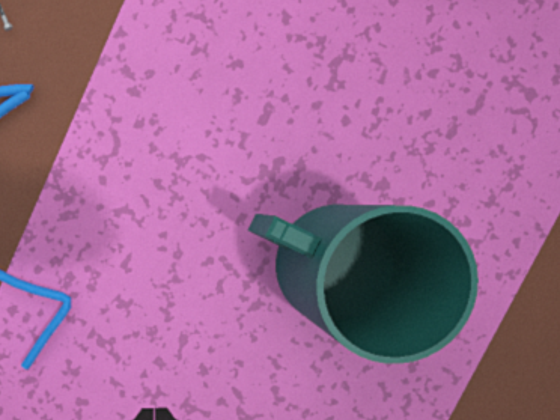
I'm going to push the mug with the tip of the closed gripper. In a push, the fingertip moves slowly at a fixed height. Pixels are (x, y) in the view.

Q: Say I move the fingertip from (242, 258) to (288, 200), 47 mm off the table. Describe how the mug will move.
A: It slides, and turns clockwise by about 30° (seen from above).
